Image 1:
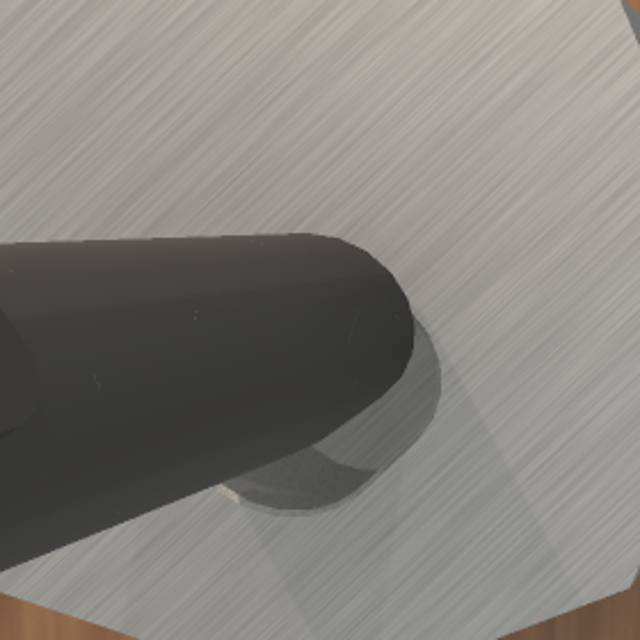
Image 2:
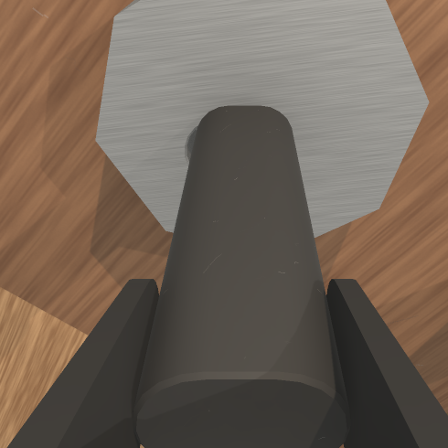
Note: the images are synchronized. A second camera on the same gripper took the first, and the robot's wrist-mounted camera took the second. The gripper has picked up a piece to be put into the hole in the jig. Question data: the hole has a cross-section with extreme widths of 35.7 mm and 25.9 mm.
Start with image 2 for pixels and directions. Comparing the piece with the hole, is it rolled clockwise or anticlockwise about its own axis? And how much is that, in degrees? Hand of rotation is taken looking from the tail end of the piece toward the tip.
7° clockwise
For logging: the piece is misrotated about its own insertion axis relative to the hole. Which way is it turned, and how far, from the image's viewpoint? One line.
clockwise 7 degrees
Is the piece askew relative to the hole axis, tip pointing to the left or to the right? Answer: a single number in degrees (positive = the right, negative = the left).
0
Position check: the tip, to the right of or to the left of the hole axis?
right
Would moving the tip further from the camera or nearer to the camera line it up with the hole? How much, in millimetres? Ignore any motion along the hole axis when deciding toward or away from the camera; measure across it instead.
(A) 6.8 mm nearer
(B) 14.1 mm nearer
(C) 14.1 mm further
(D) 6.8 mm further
D
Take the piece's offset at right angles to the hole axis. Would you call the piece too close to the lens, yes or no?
Yes
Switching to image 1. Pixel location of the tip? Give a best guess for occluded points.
(289, 346)
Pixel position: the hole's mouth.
(310, 398)
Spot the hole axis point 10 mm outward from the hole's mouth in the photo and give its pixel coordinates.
(276, 409)
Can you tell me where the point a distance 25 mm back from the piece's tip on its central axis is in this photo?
(190, 368)
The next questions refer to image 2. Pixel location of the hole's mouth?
(234, 151)
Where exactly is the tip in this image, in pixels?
(244, 137)
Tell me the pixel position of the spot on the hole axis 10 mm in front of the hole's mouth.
(234, 164)
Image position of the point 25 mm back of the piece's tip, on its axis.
(244, 170)
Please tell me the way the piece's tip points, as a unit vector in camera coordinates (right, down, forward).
[0.00, -0.45, 0.89]
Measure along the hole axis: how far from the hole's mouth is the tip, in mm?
2.1 mm
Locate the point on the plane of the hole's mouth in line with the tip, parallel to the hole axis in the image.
(244, 134)
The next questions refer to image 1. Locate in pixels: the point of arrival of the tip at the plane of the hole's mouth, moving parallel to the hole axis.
(296, 344)
